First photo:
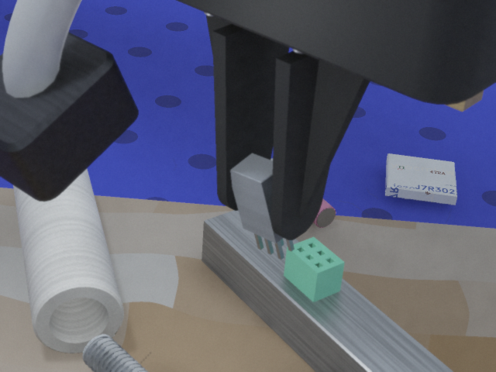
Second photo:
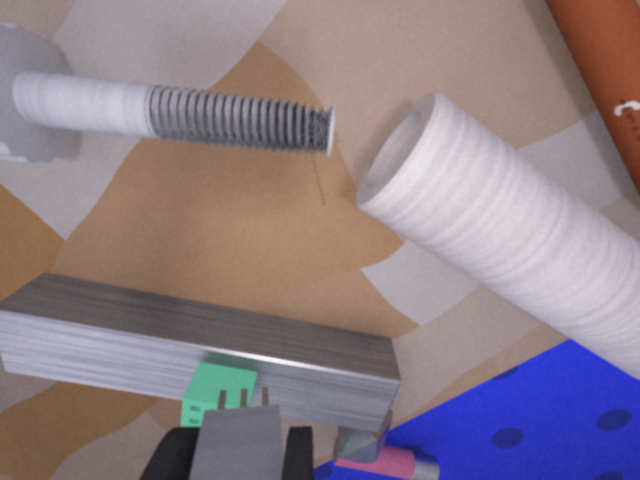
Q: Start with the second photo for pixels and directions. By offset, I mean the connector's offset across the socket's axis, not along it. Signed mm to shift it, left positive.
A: 6.2 mm
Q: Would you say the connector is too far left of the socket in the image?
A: No
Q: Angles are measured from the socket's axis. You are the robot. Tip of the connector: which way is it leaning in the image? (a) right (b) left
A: b
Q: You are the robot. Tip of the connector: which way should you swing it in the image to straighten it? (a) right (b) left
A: a
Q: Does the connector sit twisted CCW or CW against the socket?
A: It sits twisted 8° CCW.
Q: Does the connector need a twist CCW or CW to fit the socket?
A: It needs an 8° twist CW.
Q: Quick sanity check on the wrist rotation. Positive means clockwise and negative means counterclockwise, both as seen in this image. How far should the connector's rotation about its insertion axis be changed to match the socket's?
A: 8°
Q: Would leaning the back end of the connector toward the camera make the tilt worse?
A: Yes
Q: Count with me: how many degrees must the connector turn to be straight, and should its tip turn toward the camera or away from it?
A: 14 degrees, toward the camera.
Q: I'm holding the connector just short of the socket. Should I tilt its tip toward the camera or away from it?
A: Toward the camera.
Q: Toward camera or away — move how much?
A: 12.6 mm away from the camera.
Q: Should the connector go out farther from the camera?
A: Yes
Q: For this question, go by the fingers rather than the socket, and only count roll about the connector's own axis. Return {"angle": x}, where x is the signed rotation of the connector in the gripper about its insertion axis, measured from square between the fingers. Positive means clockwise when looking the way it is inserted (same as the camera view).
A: {"angle": 4}
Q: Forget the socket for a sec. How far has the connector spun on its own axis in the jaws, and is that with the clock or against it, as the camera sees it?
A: 4 degrees with the clock
